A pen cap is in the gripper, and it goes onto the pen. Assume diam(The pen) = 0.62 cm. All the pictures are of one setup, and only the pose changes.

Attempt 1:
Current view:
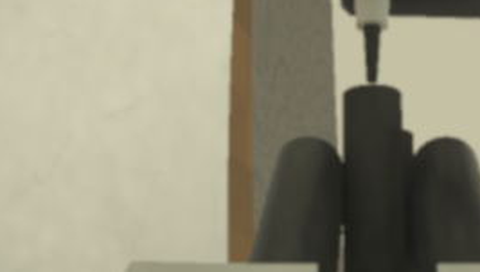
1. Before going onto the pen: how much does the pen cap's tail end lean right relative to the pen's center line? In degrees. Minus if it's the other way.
1

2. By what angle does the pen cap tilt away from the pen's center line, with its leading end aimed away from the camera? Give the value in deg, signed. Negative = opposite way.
0
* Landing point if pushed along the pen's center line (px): (372, 72)

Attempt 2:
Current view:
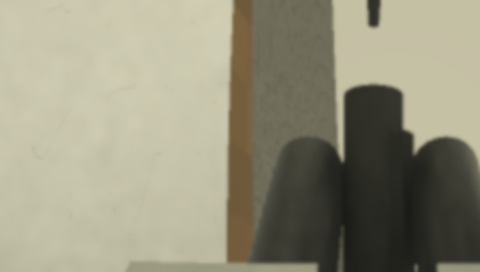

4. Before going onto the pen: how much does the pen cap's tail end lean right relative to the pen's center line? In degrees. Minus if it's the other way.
0

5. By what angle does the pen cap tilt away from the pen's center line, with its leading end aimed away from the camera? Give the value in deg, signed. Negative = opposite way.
0
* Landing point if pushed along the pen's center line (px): (373, 25)
